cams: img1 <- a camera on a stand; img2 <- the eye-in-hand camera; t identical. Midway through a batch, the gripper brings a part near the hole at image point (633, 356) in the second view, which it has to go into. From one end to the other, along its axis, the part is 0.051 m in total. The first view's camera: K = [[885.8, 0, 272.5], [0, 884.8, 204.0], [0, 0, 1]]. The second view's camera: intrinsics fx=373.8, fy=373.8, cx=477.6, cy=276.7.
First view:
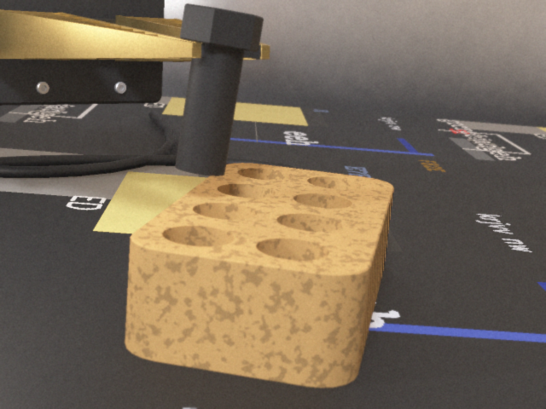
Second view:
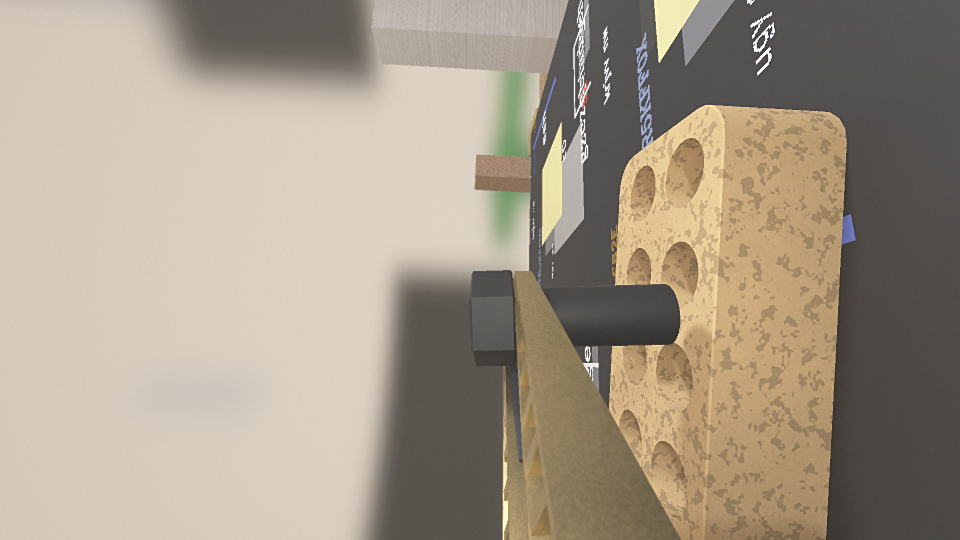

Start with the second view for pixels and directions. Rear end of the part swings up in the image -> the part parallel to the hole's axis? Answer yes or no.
yes
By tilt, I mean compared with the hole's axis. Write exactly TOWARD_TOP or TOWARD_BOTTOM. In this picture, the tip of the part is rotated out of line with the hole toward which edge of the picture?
TOWARD_TOP
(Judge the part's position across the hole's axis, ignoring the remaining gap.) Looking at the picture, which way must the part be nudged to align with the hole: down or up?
Down
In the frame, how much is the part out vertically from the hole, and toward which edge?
13 mm, toward the top edge
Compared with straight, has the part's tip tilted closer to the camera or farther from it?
Closer to the camera.
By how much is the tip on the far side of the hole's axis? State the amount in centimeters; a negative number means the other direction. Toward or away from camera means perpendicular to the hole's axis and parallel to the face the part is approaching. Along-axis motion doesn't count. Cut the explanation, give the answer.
-4.0
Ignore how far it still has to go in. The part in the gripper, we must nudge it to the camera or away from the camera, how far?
Away from the camera, 40 mm.
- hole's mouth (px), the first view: (322,200)
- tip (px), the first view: (199,170)
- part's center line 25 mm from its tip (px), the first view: (212,93)
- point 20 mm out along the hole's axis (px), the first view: (329,142)
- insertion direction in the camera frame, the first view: [-0.09, 0.97, 0.24]
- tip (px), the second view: (665,314)
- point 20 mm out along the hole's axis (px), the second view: (579,354)
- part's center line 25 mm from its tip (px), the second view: (569,316)
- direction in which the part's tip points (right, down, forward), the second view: [1.00, -0.03, -0.05]
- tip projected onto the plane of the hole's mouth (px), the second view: (700,315)
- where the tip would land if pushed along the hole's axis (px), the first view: (198,198)
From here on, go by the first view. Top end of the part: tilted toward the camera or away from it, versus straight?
Away
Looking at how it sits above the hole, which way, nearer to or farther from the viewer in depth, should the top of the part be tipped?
Toward the viewer
